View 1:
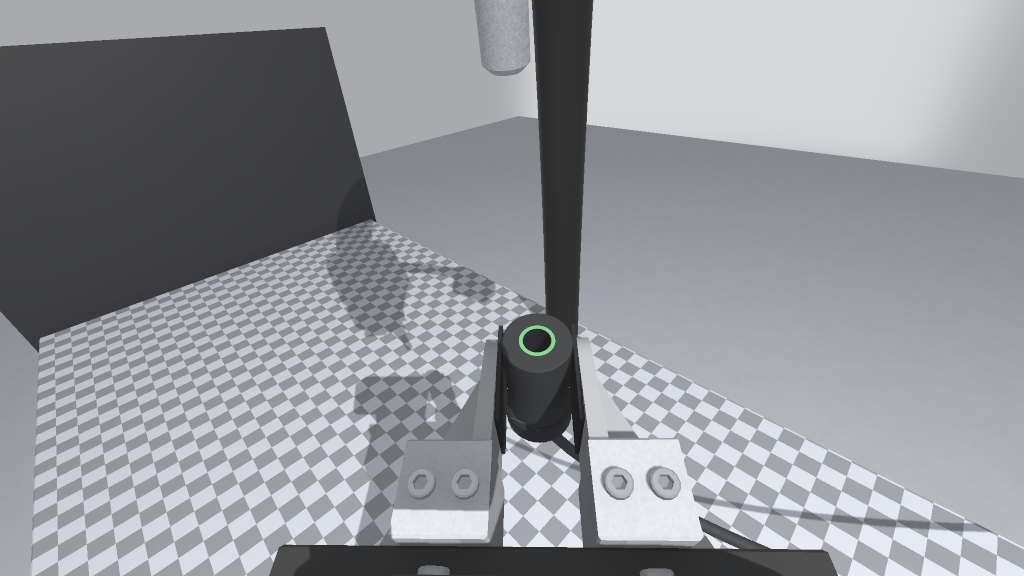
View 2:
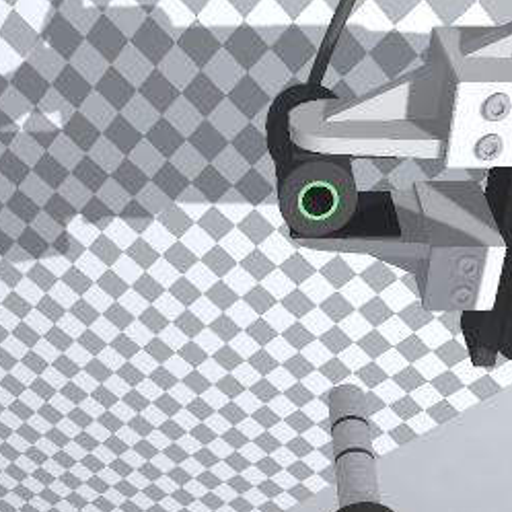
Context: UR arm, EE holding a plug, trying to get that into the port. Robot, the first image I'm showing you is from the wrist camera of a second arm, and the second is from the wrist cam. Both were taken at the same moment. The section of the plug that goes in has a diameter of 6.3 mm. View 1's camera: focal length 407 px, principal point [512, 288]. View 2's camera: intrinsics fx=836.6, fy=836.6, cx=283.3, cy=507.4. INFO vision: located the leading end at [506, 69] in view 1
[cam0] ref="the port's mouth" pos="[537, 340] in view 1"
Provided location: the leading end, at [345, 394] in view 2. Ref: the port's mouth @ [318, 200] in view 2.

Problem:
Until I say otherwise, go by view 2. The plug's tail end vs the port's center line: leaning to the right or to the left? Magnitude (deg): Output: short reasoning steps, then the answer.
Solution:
Leading end at [345, 394]
20 mm back along its center line: [356, 477]
If it were straight, that would be at [358, 476]
The difference has a component of 2.2 px to the left
At about 6.43 px/mm, that's 2.2 / 6.43 = 0.3 mm
Its tail end leans asin(0.3 / 20) = 1° that way, so its leading end points to the right
Answer: 1 degree left

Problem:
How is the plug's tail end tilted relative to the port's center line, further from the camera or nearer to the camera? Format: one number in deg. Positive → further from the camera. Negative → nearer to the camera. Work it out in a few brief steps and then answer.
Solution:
Leading end at [345, 394]
20 mm back along its center line: [356, 477]
If it were straight, that would be at [358, 476]
The difference has a component of 0.4 px further from the camera
At about 4.46 px/mm, that's 0.4 / 4.46 = 0.1 mm
Its tail end leans asin(0.1 / 20) = 0° that way
Answer: 0

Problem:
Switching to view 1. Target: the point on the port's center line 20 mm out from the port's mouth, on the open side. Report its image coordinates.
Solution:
[535, 285]

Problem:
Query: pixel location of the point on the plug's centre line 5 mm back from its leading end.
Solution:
[503, 25]

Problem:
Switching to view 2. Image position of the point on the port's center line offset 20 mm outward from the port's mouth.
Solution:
[325, 248]

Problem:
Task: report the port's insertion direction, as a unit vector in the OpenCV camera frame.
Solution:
[-0.05, -0.74, 0.68]

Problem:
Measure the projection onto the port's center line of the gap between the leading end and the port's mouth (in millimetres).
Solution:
62.5

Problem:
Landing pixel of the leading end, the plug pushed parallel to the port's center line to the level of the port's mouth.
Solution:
[318, 213]

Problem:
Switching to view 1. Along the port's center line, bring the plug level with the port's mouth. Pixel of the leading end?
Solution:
[524, 341]
